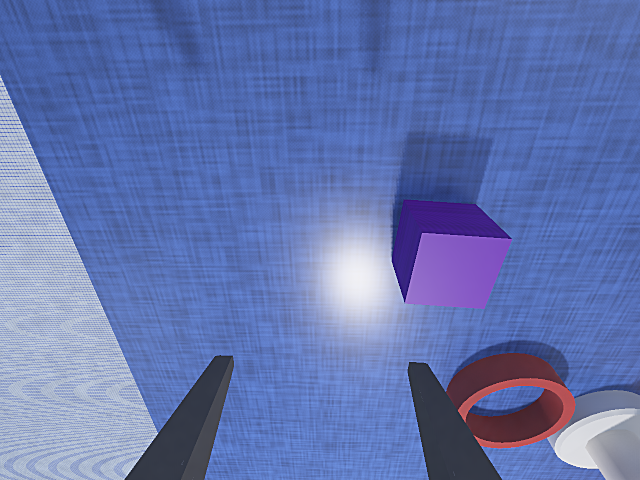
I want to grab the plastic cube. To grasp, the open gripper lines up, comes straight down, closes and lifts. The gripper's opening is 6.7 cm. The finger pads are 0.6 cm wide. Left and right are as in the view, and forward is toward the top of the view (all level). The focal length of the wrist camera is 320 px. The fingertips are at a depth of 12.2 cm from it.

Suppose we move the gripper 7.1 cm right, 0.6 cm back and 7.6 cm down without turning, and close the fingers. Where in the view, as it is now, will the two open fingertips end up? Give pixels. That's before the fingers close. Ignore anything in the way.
(386, 266) and (499, 270)

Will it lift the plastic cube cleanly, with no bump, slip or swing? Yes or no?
Yes

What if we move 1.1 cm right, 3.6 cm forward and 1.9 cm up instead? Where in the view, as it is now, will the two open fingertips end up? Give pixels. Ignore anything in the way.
(237, 326) and (480, 335)

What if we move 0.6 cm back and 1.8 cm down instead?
(246, 335) and (397, 340)

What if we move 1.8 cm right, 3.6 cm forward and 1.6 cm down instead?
(280, 257) and (461, 263)

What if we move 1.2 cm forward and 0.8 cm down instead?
(235, 322) and (407, 328)

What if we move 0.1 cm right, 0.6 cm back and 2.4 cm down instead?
(251, 326) and (397, 331)

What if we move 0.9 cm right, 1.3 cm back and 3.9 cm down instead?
(275, 316) and (407, 320)

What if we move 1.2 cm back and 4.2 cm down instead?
(258, 310) and (387, 314)

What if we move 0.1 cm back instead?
(233, 361) and (408, 367)
